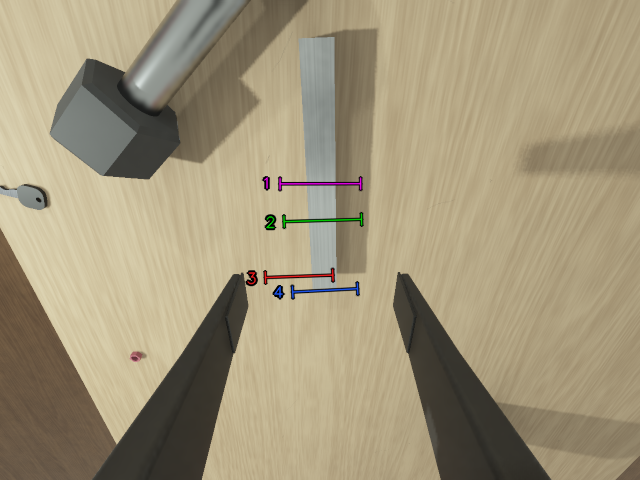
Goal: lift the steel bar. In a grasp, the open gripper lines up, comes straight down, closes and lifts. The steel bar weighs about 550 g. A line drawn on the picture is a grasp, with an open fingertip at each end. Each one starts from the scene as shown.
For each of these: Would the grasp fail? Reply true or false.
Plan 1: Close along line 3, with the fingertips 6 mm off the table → true
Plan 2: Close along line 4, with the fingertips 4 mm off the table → true
